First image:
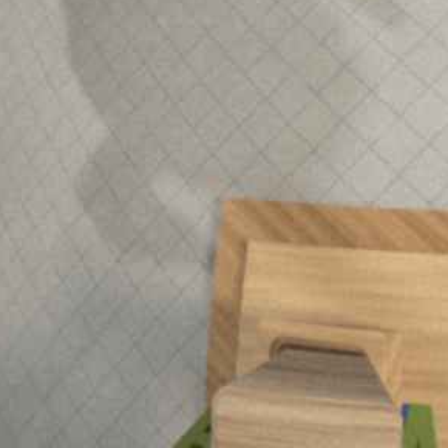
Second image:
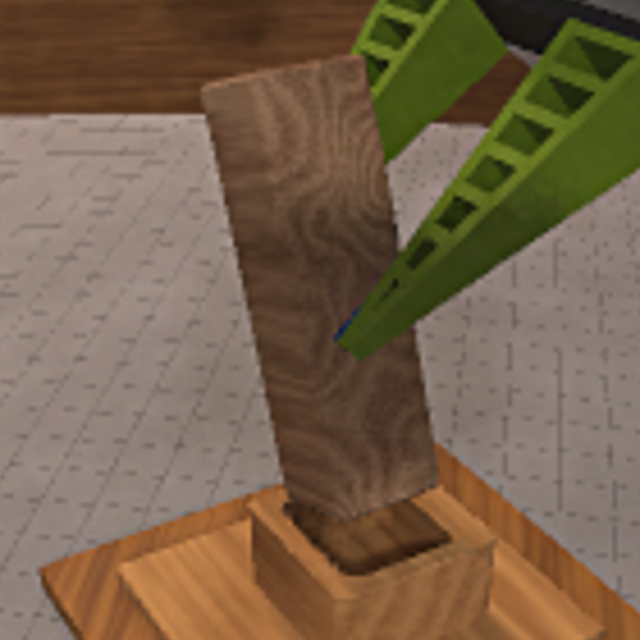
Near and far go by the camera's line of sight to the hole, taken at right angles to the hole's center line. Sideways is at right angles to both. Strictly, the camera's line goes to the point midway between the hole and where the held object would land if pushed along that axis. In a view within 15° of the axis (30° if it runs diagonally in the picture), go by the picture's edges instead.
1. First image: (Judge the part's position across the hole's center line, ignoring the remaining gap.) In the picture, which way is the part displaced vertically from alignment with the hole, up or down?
Down
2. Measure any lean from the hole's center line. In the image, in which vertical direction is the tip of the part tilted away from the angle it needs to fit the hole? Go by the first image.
Up
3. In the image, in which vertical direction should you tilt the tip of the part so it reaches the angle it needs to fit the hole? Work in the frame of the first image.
Down
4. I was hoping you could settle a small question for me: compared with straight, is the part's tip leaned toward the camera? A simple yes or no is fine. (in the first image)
No
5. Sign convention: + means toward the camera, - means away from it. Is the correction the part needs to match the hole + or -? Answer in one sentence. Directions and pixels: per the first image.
The correction is -.
